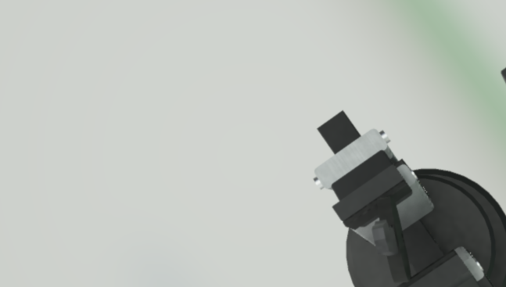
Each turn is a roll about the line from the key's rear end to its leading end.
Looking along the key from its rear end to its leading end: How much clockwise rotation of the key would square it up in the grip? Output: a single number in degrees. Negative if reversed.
23

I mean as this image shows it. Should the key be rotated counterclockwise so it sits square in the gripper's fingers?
Yes
